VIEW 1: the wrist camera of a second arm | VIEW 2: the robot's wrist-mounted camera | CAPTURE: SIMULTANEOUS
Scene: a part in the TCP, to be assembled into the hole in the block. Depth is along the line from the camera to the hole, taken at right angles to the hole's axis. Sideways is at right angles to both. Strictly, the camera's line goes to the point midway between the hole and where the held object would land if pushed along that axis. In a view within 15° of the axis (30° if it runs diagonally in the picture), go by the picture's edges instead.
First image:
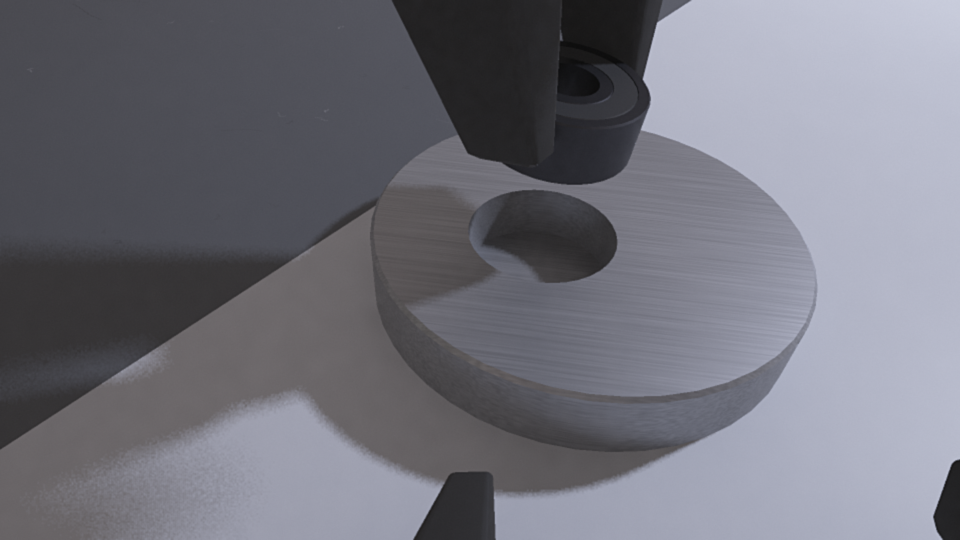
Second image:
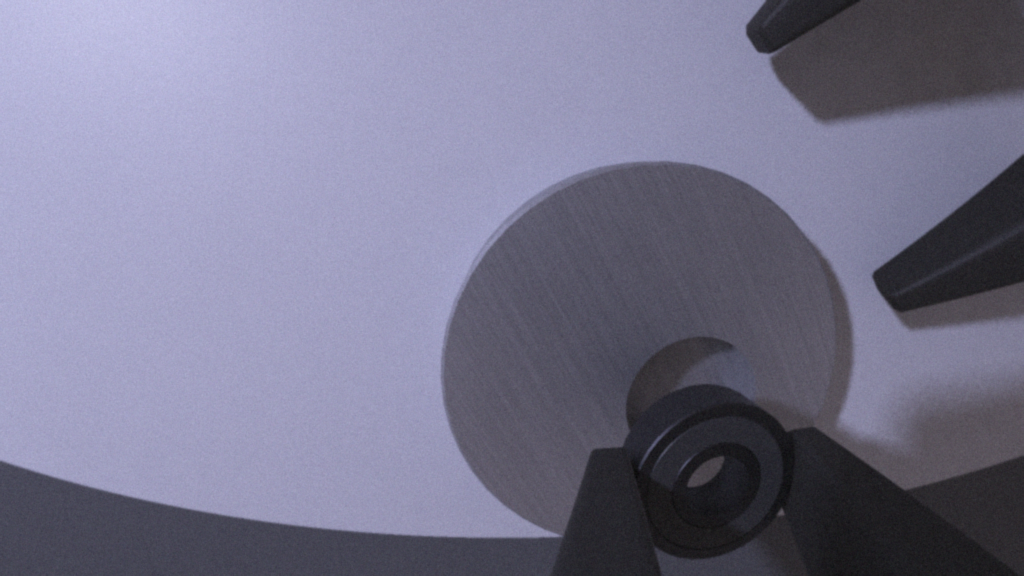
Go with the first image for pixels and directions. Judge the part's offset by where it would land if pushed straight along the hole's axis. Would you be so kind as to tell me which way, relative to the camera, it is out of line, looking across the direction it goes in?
Away from the camera

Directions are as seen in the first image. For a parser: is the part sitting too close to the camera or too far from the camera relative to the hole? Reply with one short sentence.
It is too far from the camera.

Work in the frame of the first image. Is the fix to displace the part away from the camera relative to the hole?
No

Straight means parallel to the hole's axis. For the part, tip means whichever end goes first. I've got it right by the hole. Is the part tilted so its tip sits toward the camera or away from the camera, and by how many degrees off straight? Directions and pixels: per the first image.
Tip away from the camera, 4°

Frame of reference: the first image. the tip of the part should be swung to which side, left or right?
right
